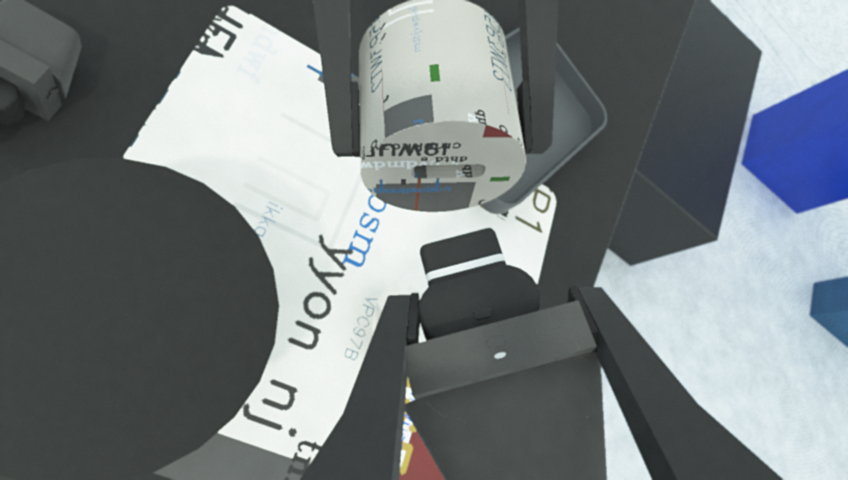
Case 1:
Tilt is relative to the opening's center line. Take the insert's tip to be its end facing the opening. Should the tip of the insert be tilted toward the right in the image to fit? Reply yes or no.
yes
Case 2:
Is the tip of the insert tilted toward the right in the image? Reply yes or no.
no
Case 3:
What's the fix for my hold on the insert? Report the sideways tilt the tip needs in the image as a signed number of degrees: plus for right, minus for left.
10.3°
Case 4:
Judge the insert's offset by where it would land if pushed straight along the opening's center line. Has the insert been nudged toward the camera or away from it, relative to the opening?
Toward it
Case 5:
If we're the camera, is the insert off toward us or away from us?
toward us
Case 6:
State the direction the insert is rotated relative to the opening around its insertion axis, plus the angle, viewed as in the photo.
counterclockwise, 8.2°
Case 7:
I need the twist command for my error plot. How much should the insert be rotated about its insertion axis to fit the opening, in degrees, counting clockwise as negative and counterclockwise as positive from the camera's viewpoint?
-8.2°
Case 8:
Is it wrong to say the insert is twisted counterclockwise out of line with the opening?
No
